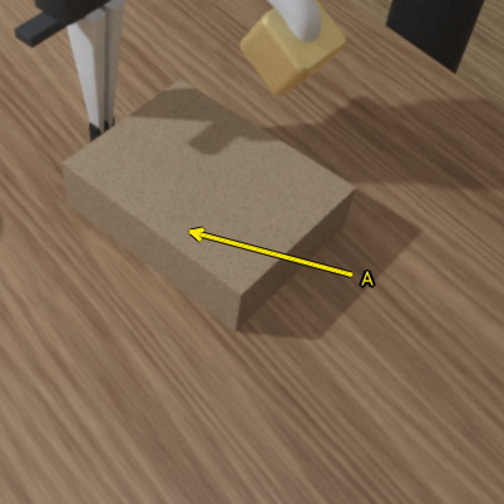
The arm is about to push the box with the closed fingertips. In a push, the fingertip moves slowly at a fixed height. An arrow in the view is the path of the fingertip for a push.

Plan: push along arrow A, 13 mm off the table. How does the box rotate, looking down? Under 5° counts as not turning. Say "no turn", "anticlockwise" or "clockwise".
clockwise
